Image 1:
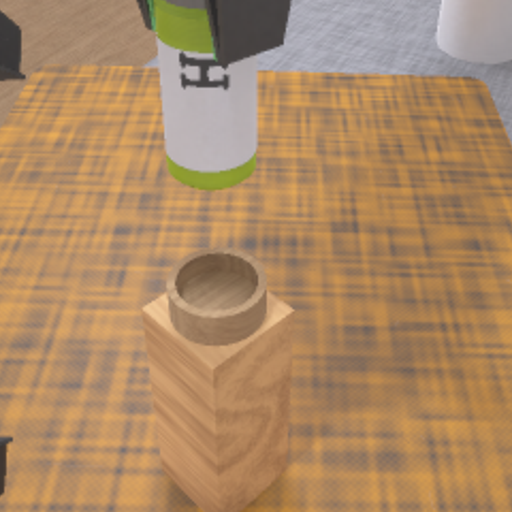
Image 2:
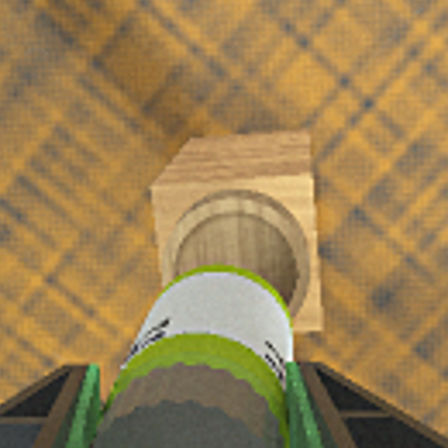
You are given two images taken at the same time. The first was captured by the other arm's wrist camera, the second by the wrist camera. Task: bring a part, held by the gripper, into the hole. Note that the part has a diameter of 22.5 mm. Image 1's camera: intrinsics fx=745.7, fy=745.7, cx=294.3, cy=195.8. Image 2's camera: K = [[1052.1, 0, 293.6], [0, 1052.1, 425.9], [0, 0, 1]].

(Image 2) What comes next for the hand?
It's lined up and straight, so slide it straight in.
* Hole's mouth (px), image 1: [217, 280]
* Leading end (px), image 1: [212, 168]
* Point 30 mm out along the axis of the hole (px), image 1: [213, 197]
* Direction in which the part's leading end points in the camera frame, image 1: [-0.04, 0.79, 0.61]
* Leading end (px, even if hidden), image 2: [221, 331]
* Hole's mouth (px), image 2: [235, 273]
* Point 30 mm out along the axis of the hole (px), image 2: [225, 316]
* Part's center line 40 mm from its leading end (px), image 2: [197, 426]
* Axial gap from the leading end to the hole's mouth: 39 mm
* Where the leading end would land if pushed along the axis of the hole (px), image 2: [235, 273]
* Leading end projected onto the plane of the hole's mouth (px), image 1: [216, 280]
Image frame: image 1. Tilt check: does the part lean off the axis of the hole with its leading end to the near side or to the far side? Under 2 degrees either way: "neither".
neither
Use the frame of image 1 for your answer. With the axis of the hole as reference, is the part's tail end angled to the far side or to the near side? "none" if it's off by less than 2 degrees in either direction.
none
